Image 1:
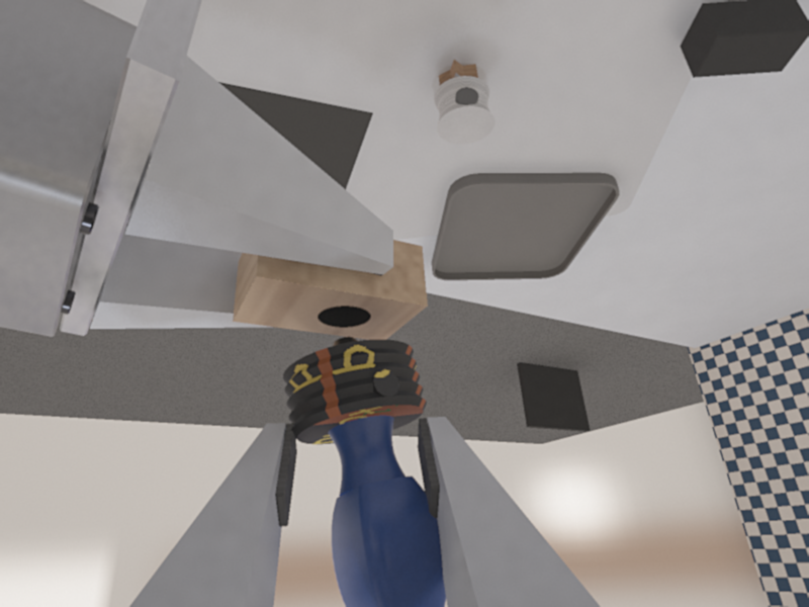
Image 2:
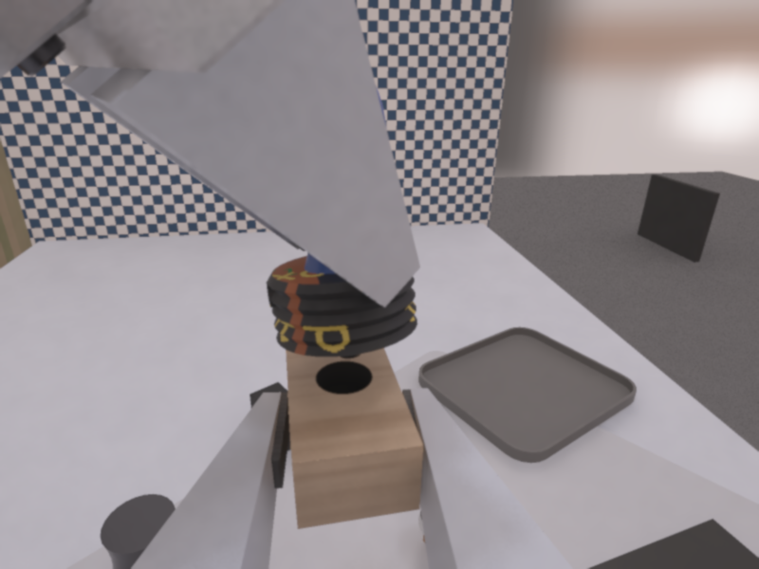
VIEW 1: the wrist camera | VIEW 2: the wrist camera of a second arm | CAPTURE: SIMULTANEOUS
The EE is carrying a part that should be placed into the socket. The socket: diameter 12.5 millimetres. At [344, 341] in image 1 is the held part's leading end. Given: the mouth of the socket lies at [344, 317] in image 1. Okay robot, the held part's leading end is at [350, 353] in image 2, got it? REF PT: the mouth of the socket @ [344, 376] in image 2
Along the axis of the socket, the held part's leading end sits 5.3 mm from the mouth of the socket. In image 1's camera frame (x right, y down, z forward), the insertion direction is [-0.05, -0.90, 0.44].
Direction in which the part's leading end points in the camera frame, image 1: [-0.22, -0.88, 0.42]
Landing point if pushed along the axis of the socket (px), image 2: [350, 374]
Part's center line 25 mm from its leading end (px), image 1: [365, 448]
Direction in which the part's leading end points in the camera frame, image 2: [0.10, 0.96, 0.27]
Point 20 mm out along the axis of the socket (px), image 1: [345, 401]
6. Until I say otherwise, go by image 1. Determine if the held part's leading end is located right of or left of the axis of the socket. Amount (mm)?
0.0 mm
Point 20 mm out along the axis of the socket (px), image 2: [341, 294]
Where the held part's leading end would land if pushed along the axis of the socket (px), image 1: [344, 320]
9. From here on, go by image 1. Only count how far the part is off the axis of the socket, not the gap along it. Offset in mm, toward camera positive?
-1.7 mm
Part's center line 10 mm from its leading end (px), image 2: [345, 310]
